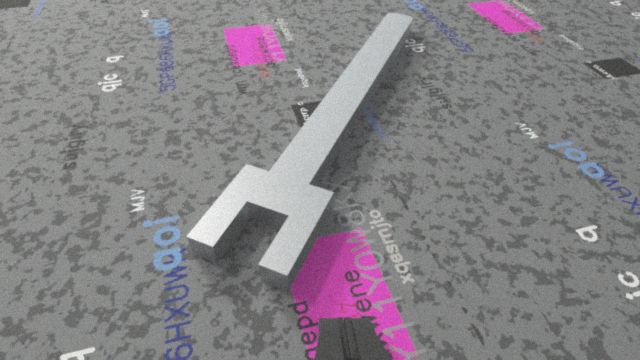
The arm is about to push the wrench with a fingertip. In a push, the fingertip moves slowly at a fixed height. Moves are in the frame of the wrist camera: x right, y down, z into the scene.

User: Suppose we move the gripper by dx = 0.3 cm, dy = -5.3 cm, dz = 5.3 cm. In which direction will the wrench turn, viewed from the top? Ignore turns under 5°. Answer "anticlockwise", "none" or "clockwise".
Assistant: none
